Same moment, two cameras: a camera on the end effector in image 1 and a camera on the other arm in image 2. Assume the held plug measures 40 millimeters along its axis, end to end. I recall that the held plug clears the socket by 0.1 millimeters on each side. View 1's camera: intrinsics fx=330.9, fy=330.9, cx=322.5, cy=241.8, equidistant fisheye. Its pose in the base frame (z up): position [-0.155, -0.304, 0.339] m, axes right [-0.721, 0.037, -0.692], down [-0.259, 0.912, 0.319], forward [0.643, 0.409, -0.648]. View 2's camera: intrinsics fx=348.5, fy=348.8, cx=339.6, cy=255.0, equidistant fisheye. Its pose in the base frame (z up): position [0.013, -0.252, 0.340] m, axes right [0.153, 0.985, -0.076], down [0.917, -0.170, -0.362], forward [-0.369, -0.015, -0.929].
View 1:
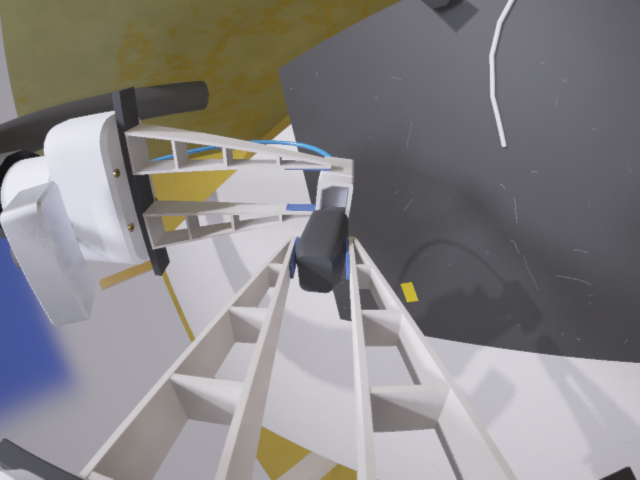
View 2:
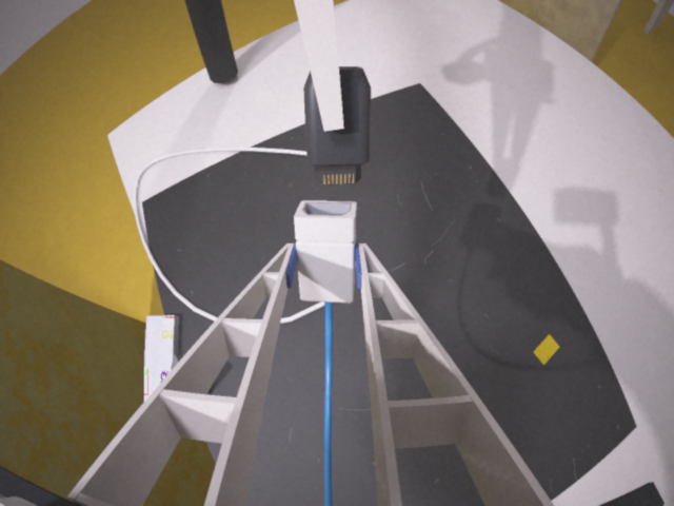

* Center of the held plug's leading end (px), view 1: (332, 222)
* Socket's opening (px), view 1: (333, 202)
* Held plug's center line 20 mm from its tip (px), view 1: (325, 245)
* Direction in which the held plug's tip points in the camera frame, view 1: [0.19, -0.53, 0.83]
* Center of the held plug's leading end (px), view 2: (337, 178)
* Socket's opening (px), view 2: (326, 208)
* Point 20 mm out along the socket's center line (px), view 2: (325, 156)
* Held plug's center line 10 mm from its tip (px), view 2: (337, 152)
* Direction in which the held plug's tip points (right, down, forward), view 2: [0.01, 0.81, 0.58]
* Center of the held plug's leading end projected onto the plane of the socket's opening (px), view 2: (338, 208)
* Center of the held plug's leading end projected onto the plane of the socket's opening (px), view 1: (334, 210)
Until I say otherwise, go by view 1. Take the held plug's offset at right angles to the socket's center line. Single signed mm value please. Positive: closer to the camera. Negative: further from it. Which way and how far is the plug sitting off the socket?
-4.3
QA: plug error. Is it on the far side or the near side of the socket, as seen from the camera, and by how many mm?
Far side, 4.3 mm
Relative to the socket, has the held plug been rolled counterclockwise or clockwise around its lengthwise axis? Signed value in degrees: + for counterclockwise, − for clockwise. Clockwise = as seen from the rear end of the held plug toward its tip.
8
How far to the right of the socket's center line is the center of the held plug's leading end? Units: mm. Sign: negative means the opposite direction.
1.0
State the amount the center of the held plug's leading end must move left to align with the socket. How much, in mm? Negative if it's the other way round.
1.0
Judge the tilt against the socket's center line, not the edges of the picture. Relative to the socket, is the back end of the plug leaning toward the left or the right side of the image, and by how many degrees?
Toward the left side, 6 degrees
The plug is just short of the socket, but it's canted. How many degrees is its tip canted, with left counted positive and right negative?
-6°
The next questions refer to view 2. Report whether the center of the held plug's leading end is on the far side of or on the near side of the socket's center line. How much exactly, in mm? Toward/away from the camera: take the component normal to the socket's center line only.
0.5 mm to the far side
